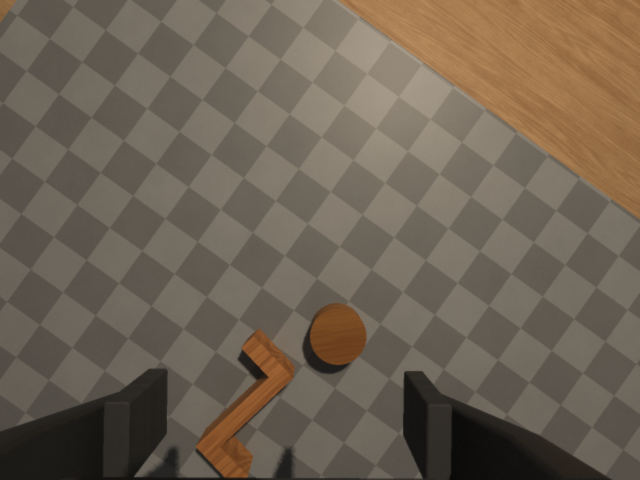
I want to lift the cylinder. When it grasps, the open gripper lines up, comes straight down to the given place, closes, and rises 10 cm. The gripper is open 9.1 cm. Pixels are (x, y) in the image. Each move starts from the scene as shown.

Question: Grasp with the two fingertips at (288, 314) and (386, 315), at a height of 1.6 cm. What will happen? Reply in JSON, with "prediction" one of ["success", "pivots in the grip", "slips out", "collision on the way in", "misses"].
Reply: {"prediction": "success"}

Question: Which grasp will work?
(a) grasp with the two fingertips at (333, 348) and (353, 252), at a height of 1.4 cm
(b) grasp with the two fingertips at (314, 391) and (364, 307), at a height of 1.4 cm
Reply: (b)

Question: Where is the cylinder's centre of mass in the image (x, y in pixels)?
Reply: (337, 332)

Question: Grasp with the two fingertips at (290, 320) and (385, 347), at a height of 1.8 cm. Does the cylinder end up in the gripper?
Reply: Yes.
